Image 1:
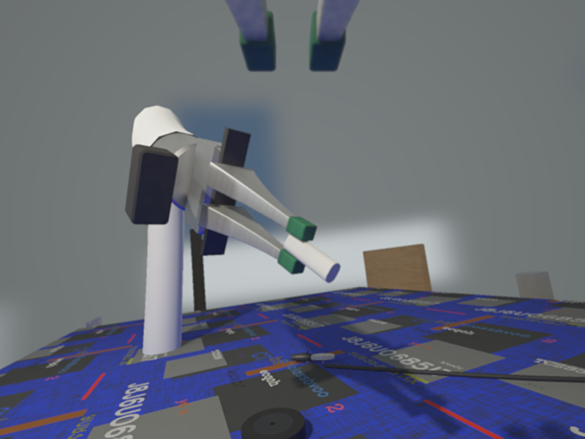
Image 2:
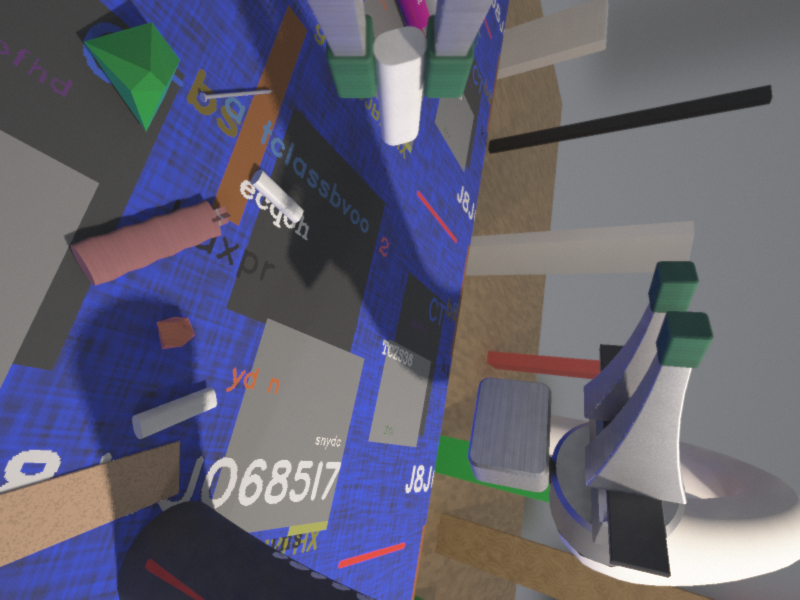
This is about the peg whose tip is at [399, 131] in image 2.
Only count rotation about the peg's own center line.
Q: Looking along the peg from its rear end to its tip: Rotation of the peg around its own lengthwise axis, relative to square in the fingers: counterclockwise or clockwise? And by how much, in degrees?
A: counterclockwise, 15.7°
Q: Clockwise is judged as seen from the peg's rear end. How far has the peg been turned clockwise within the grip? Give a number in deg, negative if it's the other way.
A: -15.7
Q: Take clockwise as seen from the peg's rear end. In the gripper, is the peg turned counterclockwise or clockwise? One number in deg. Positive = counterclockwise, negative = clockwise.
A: 15.7
